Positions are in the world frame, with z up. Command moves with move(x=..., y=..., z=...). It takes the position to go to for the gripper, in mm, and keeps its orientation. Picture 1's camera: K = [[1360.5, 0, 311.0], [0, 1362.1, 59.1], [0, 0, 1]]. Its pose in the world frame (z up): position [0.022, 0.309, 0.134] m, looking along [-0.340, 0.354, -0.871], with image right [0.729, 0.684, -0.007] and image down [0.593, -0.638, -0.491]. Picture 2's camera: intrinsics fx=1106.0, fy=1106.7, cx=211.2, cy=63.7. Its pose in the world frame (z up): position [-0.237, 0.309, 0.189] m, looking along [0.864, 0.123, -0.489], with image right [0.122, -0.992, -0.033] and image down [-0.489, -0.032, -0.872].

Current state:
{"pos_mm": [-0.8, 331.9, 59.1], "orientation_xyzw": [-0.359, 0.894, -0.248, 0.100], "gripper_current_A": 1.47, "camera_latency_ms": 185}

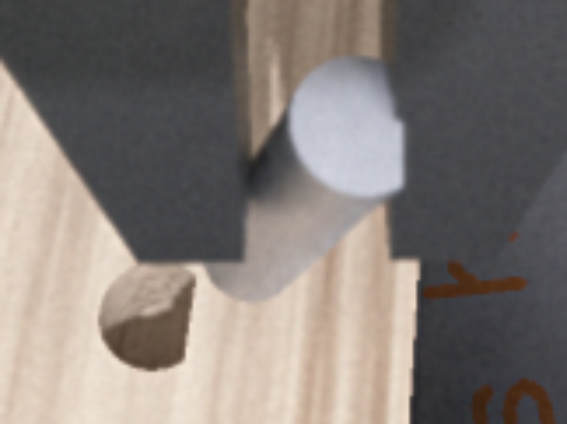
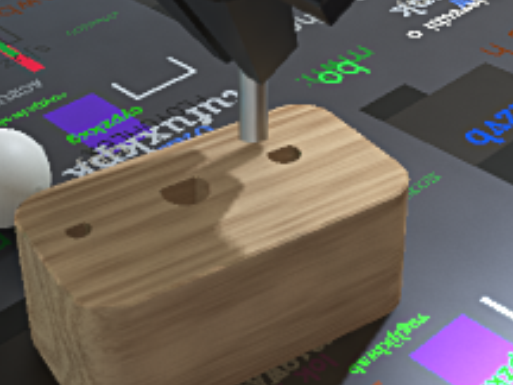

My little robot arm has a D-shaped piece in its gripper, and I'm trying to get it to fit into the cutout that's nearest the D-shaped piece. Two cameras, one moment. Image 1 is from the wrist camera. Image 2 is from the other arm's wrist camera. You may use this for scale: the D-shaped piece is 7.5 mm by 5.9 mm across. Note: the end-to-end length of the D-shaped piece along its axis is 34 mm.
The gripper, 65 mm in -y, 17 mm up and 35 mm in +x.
move(x=34.2, y=266.9, z=76.1)
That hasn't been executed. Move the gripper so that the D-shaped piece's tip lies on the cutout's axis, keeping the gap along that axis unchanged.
move(x=-3.4, y=324.1, z=59.1)
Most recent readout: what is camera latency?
185 ms
